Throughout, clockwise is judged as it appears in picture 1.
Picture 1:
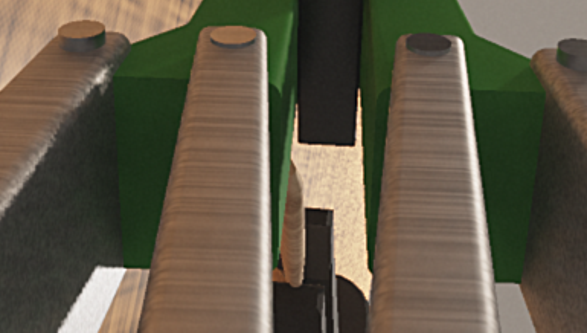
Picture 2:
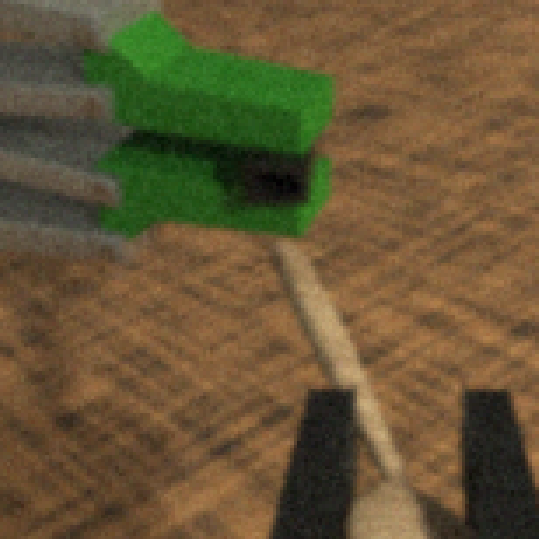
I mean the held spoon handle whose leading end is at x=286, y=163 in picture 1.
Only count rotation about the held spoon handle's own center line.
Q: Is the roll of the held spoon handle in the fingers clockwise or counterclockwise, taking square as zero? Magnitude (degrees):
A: counterclockwise, 32°
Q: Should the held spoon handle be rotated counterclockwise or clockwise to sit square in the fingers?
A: clockwise
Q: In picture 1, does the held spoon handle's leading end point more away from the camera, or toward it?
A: toward
